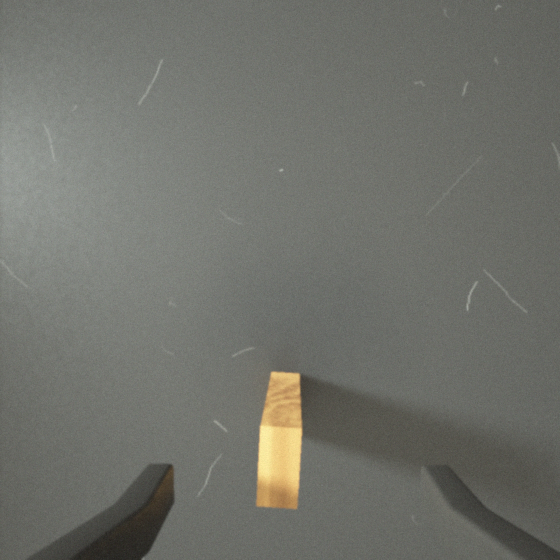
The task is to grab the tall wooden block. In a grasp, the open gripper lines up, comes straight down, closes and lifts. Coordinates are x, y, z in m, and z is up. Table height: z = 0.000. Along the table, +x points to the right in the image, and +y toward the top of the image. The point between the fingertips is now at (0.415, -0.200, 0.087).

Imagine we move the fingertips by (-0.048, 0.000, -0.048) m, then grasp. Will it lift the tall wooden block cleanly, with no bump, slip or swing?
No
